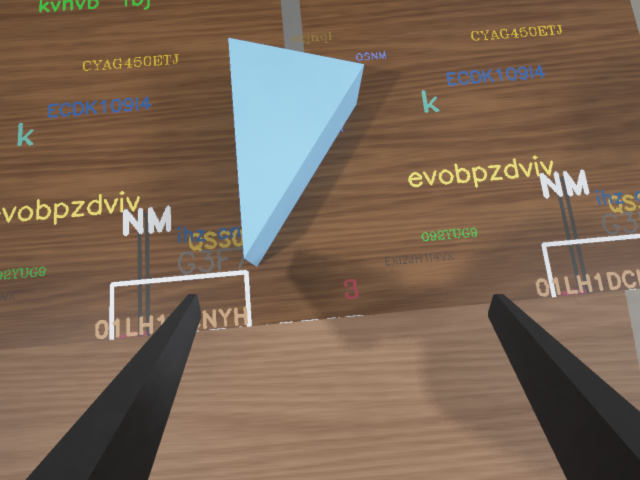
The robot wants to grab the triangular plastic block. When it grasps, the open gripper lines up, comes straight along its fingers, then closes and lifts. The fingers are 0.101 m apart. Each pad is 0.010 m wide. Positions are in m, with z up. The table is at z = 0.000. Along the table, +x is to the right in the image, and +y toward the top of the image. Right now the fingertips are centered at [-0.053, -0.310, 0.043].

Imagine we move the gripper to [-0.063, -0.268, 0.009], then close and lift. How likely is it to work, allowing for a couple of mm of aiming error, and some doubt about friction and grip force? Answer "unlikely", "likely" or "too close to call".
likely

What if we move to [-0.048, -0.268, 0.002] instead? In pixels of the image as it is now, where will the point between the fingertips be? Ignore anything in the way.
[347, 214]

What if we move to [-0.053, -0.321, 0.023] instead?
[341, 333]

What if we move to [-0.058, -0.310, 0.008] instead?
[328, 304]

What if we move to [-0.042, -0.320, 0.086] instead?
[408, 345]

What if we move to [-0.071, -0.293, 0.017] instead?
[299, 264]

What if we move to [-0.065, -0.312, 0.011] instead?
[314, 308]
